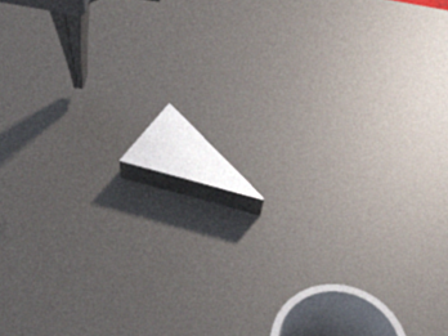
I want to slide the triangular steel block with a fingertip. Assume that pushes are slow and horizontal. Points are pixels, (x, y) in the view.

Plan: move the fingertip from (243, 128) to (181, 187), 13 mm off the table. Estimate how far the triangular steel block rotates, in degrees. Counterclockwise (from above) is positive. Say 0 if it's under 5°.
-49
